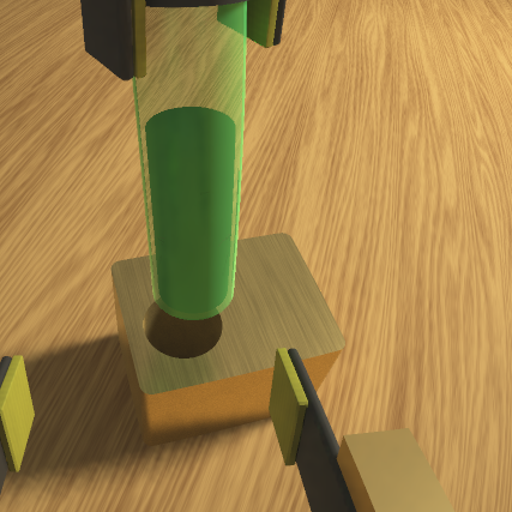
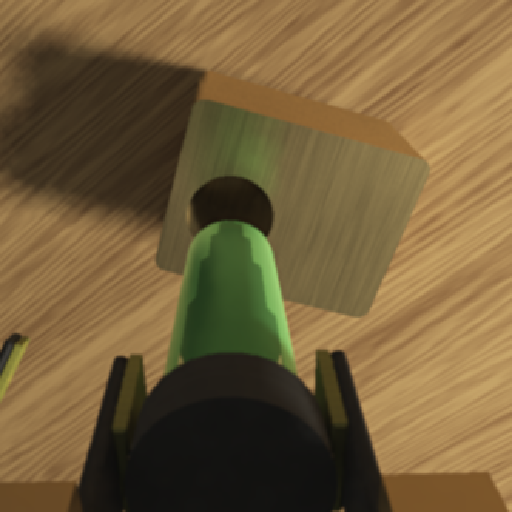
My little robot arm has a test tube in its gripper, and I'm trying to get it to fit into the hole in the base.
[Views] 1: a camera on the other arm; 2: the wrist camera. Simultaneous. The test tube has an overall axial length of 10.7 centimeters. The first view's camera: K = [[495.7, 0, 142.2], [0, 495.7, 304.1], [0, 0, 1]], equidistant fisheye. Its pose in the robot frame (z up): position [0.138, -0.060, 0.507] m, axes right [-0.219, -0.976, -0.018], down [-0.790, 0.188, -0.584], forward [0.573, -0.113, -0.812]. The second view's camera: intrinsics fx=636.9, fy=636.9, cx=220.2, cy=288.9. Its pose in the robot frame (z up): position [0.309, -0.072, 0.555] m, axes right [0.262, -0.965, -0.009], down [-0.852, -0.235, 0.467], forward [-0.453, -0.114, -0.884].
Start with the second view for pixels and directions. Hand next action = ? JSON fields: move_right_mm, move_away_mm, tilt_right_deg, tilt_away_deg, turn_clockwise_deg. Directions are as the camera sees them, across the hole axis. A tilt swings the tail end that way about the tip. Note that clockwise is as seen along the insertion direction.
{"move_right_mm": 0.2, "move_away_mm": -4.4, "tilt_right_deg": 0, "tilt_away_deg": 7, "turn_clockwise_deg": 0}
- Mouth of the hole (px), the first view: (183,323)
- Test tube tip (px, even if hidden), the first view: (193,291)
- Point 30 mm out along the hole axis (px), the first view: (187,272)
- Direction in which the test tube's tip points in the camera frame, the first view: [0.08, 0.67, 0.74]
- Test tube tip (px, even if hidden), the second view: (229,261)
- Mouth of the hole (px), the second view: (230,217)
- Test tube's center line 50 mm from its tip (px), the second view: (230,329)
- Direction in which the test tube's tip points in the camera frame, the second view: [0.01, -0.35, 0.93]
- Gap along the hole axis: 25.1 mm
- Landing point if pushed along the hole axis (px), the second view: (229,229)
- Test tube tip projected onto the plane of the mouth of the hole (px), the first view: (188,332)

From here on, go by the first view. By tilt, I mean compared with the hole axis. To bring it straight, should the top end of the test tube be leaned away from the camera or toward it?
Lean it 6 degrees toward the camera.

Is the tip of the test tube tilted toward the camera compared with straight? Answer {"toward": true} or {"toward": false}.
{"toward": true}

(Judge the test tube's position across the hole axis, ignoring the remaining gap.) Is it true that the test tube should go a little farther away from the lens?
Yes

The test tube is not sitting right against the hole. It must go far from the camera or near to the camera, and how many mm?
Far from the camera, by 3.7 mm.
